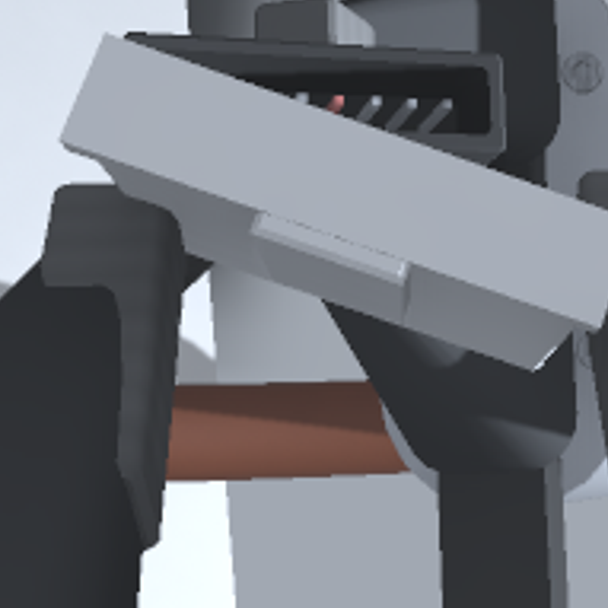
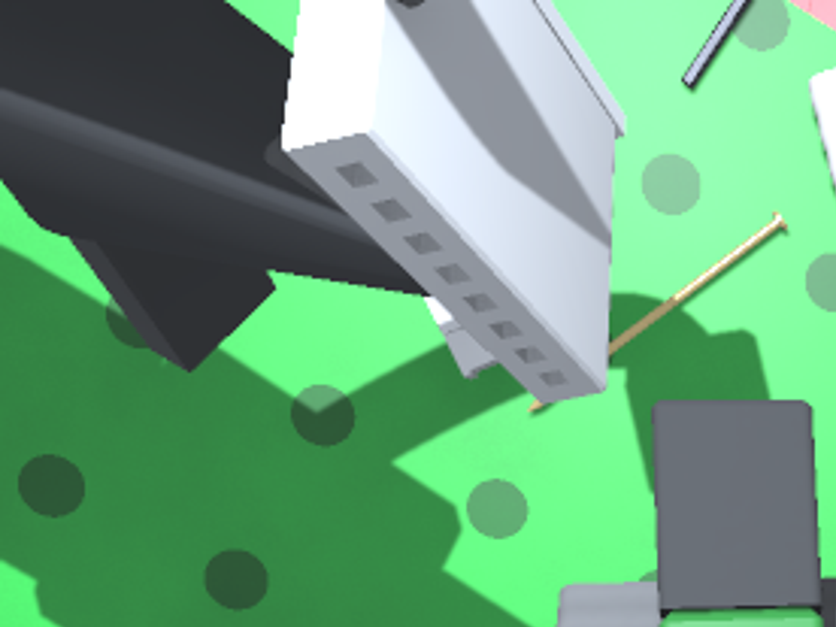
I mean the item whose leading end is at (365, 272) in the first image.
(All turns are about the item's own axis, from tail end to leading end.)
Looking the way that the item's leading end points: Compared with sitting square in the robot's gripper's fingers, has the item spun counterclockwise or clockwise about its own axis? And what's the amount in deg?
22 degrees clockwise

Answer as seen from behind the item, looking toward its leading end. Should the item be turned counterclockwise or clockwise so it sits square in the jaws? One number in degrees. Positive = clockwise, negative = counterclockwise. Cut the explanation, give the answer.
-22

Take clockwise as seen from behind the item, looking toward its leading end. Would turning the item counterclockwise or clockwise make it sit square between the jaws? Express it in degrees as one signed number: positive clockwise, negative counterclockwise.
-22

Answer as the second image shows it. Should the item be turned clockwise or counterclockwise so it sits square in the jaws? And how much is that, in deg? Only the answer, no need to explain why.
22 degrees clockwise
